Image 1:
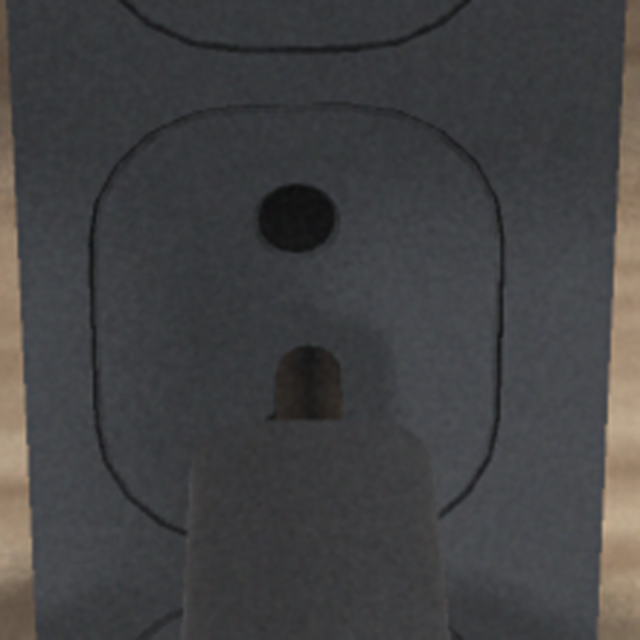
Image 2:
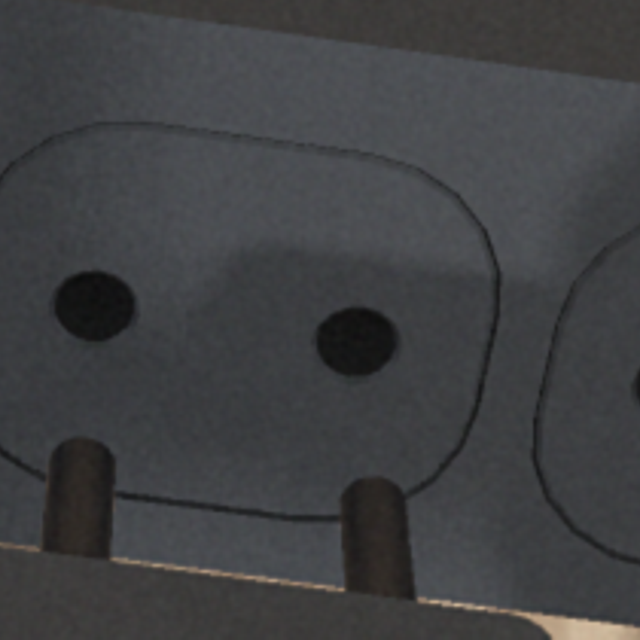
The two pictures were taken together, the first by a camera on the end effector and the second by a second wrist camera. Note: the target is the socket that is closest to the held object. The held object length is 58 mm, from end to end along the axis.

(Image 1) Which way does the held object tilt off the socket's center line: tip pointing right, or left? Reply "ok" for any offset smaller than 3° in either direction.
ok
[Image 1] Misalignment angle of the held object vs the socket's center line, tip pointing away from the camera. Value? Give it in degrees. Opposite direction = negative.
0
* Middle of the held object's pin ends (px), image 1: (308, 489)
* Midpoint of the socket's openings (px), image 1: (297, 334)
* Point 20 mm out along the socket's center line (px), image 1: (299, 490)
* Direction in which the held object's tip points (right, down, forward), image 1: [-0.01, -0.36, 0.93]
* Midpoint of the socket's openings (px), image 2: (225, 328)
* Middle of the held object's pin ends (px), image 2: (227, 480)
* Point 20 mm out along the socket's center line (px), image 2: (226, 489)
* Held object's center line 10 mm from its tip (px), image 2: (228, 574)
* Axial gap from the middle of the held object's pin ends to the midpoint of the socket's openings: 20.0 mm
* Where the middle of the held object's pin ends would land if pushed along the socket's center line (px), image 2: (226, 320)
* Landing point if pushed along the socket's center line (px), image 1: (305, 333)
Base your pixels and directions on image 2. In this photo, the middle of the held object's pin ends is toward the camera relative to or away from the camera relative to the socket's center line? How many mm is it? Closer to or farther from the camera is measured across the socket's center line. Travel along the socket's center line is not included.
0.6 mm toward
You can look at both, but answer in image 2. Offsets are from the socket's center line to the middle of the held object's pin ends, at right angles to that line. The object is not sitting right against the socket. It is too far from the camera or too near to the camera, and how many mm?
Too near to the camera, by 0.6 mm.
